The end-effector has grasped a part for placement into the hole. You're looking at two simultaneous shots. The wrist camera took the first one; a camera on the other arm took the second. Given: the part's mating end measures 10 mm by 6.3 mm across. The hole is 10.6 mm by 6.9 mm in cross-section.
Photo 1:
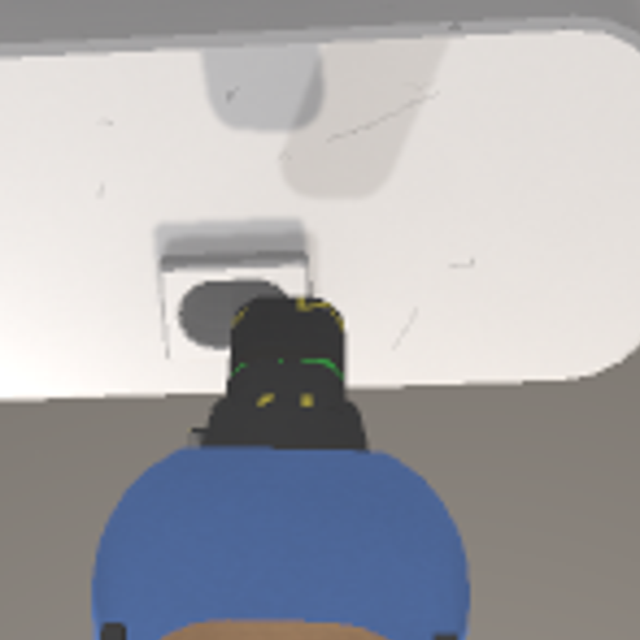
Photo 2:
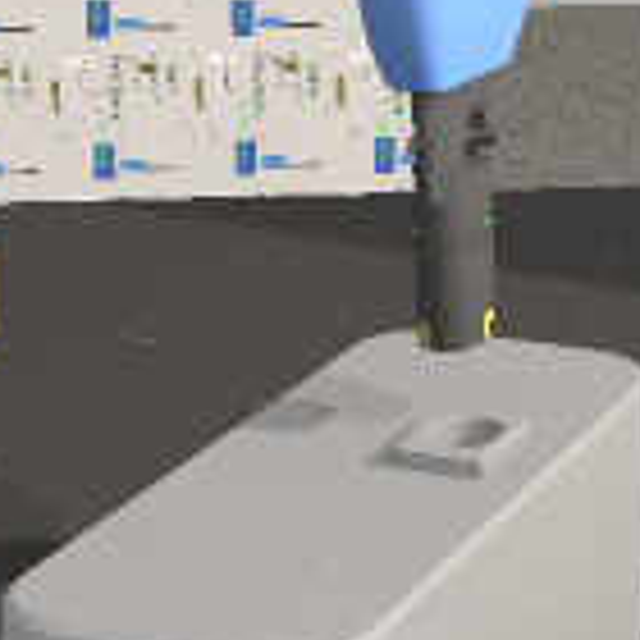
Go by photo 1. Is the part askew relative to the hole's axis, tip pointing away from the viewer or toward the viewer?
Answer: away
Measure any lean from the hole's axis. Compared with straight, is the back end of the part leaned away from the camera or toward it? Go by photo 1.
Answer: Toward the camera
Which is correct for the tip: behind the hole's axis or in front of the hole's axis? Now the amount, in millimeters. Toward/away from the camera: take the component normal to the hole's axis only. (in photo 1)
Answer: in front, 3.3 mm
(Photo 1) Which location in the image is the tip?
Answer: (288, 327)
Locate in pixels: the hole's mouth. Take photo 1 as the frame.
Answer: (235, 314)
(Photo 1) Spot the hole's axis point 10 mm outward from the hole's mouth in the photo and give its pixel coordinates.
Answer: (231, 367)
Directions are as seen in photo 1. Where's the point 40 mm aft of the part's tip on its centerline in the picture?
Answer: (281, 571)
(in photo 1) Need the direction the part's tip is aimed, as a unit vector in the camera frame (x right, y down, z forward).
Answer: [0.04, -0.58, 0.82]
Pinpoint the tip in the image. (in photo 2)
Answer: (456, 339)
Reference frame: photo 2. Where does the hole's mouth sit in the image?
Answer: (463, 431)
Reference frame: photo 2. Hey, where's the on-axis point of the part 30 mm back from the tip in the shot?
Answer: (448, 48)
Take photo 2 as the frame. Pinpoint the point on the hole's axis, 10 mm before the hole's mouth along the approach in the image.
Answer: (464, 338)
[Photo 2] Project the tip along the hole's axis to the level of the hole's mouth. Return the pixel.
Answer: (455, 413)
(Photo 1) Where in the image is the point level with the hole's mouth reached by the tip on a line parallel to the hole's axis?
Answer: (289, 284)
